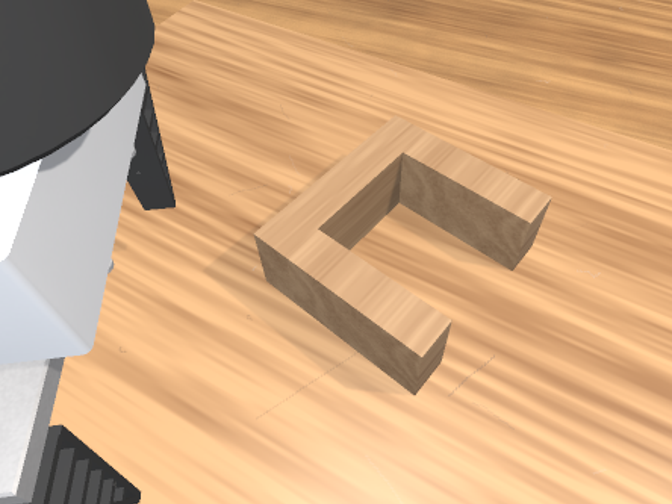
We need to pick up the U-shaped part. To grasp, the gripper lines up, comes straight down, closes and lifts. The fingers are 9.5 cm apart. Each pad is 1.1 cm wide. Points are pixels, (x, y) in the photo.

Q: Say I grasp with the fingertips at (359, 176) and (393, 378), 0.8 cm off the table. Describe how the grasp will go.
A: A finger hits the U-shaped part on the way in.
